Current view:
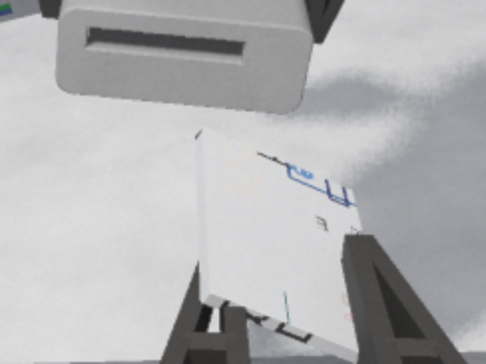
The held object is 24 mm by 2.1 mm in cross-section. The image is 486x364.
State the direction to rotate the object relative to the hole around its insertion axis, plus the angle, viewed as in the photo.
counterclockwise, 21°

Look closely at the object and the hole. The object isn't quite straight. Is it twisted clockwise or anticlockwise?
clockwise

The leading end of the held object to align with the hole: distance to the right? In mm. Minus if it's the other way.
-15.4

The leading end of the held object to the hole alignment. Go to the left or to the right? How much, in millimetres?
15.4 mm left

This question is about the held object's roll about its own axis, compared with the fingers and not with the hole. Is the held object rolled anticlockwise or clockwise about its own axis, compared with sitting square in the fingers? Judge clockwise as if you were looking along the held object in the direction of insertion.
Clockwise

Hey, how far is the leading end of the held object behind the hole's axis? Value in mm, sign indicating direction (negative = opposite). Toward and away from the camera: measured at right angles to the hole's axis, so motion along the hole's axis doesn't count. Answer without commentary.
+2.4

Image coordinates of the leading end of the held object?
[274, 162]

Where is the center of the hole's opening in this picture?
[165, 45]

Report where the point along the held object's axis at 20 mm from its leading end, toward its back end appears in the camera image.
[288, 261]

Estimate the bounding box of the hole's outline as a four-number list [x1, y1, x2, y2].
[87, 28, 245, 62]

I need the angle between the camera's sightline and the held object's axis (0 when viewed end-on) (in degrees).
37

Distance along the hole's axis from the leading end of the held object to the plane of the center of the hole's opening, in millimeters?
29.3 mm

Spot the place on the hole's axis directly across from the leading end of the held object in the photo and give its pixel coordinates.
[163, 153]

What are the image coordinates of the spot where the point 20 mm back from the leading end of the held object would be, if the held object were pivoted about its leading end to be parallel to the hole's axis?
[287, 263]

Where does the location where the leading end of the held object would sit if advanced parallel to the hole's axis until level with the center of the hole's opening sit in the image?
[260, 53]
